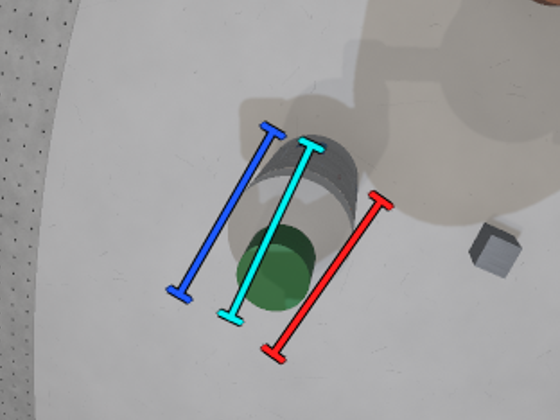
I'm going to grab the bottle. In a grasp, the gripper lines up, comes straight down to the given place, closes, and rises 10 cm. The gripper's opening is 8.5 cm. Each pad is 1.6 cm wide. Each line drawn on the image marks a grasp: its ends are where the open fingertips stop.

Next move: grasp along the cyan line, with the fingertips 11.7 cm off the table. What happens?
It's held firmly, and lifts cleanly.
